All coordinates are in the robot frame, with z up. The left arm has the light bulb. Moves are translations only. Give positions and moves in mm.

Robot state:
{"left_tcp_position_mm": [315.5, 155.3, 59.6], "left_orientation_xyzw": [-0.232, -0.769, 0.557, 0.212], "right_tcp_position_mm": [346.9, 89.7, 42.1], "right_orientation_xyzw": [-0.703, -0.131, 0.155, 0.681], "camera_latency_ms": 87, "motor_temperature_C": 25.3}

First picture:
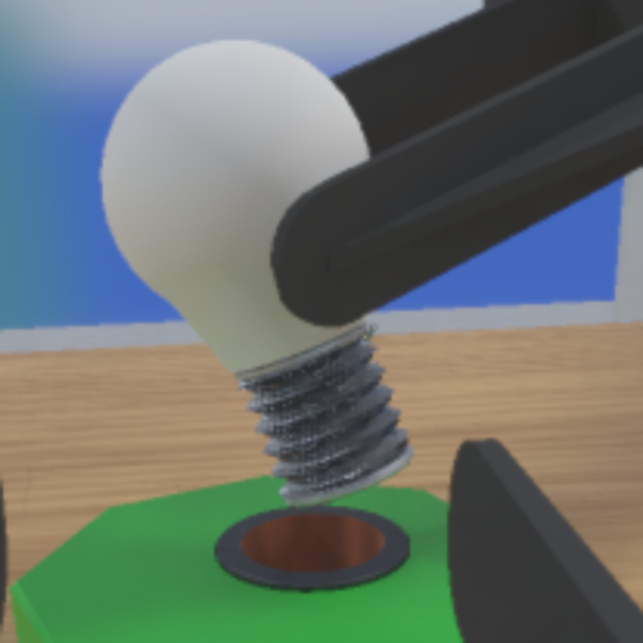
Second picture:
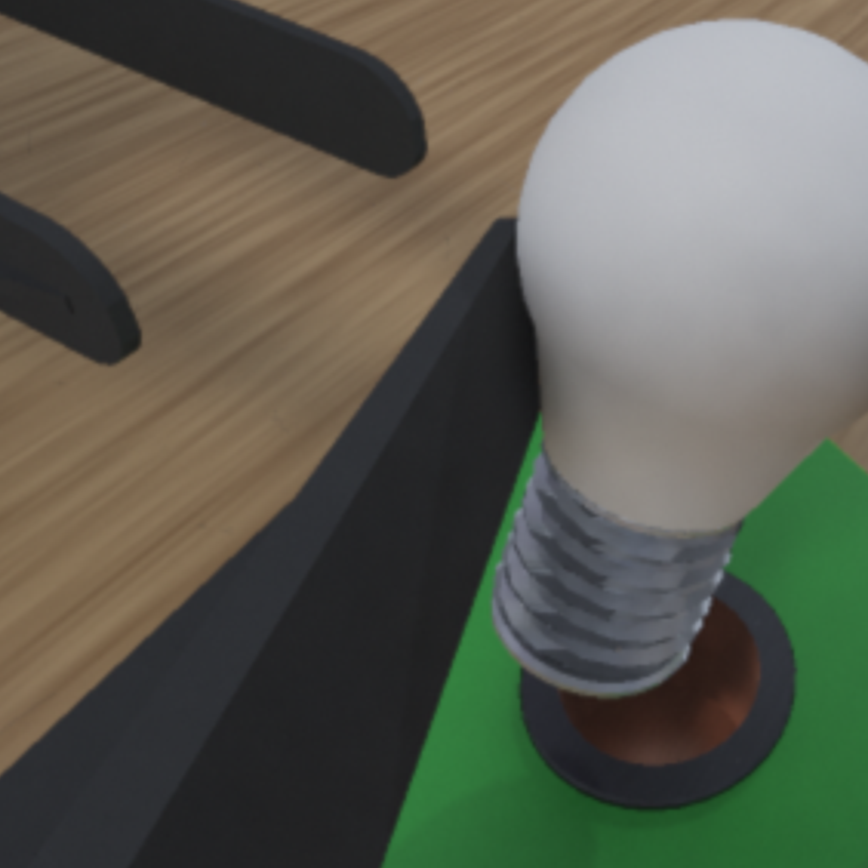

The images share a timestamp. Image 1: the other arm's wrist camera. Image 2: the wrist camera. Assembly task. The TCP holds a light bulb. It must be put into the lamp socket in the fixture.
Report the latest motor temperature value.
25.3 C

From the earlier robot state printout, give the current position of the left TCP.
[315.5, 155.3, 59.6]
